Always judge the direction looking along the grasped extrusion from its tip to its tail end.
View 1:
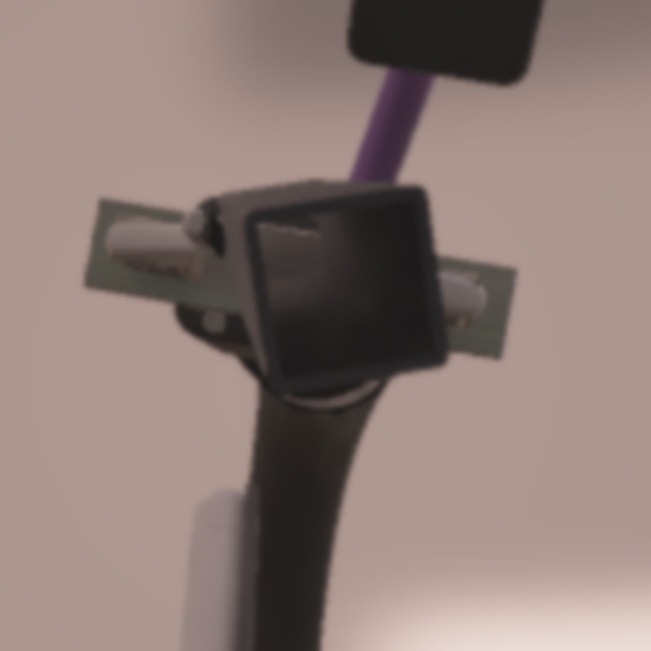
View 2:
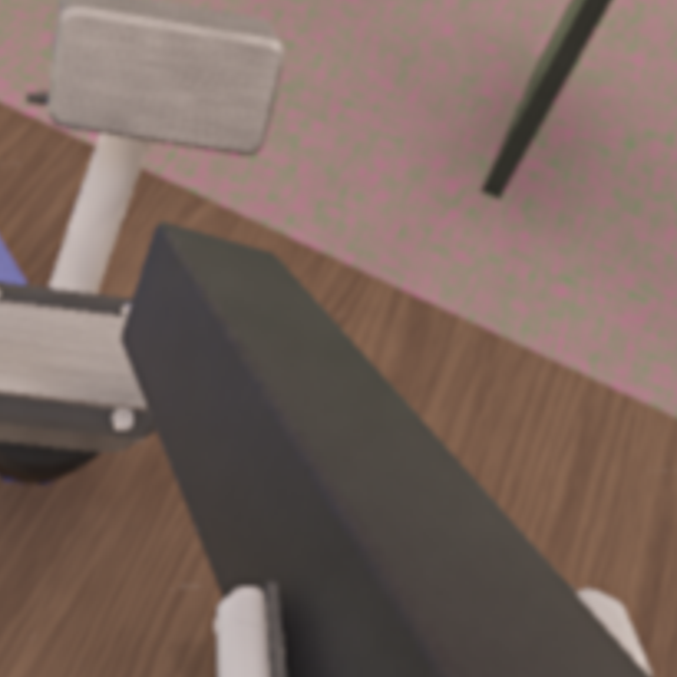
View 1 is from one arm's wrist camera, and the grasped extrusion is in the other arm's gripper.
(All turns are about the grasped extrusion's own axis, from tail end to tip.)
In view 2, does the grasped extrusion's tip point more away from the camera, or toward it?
Away
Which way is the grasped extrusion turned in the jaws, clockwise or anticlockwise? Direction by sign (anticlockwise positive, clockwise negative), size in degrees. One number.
18.2
